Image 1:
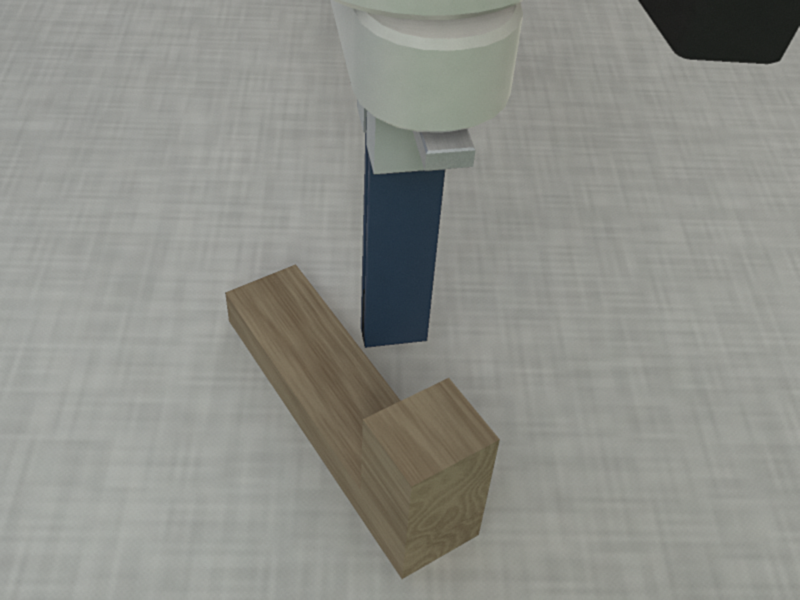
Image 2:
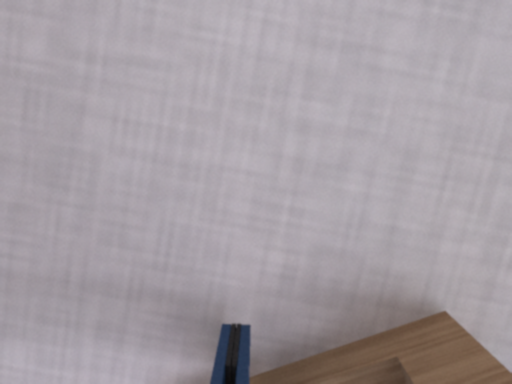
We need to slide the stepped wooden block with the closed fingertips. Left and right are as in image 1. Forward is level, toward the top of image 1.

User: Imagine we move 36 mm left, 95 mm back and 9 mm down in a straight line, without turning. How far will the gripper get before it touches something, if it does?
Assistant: About 6 mm
